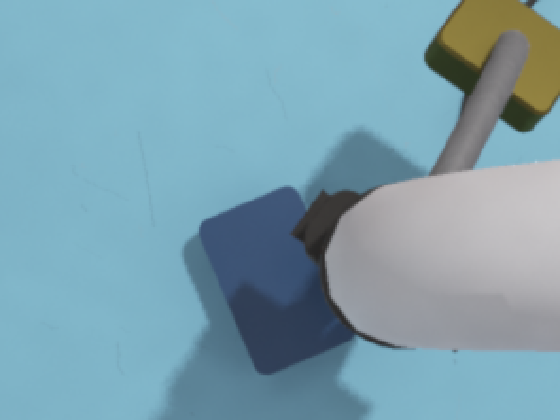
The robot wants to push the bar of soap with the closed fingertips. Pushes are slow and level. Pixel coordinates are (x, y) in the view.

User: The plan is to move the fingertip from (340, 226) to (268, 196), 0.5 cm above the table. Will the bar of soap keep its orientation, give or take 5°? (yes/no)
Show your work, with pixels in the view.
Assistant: In the view, it goes mostly left.
The center of mass is at (277, 280).
The push's line passes above the center of mass.
Pushing left, above the center of mass, turns it counterclockwise.
Answer: no
